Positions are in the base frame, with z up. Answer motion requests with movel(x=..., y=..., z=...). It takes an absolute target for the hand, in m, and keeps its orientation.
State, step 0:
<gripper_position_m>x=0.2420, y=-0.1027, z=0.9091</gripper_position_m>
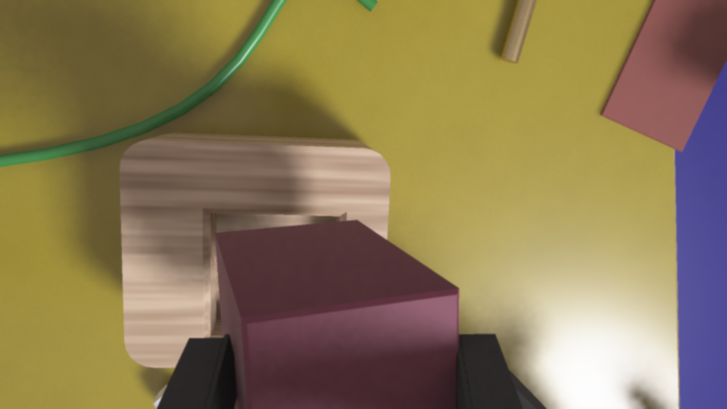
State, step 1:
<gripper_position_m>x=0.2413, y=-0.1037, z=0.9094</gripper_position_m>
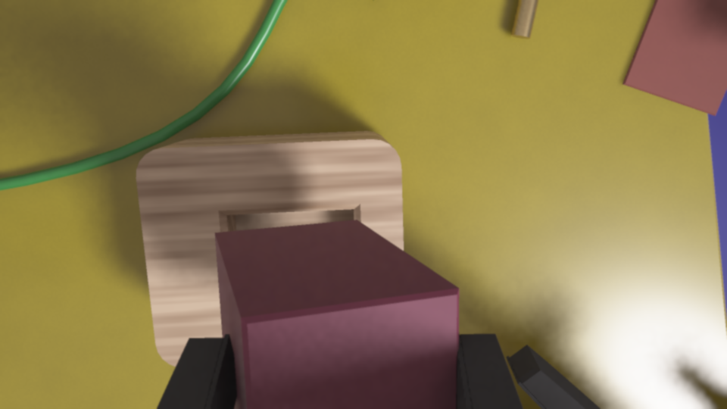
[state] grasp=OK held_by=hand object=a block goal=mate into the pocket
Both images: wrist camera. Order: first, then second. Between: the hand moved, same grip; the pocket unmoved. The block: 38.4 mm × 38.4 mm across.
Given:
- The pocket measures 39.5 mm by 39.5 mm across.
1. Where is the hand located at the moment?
x=0.2413, y=-0.1037, z=0.9094
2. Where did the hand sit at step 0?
x=0.2420, y=-0.1027, z=0.9091
